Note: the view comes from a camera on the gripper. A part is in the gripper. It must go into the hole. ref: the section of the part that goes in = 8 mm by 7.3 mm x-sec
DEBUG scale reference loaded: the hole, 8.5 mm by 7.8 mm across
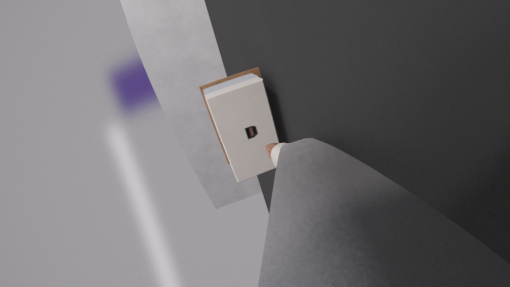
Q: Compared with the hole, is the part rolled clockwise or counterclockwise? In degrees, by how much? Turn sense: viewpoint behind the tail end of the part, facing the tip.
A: Counterclockwise, 2°
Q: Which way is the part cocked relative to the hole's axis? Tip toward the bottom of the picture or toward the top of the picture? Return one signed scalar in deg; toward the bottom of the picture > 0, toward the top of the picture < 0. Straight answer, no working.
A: +8
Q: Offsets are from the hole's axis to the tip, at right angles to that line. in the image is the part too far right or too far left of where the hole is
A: too far right
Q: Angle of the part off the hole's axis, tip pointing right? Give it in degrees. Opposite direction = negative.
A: -7
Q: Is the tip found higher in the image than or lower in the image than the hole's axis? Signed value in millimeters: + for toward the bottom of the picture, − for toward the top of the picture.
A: +1.0
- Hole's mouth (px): (251, 131)
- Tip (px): (272, 149)
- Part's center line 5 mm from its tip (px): (276, 151)
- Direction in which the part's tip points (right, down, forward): [-0.36, -0.25, 0.90]
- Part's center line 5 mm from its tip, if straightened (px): (275, 152)
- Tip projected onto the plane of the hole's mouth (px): (259, 132)
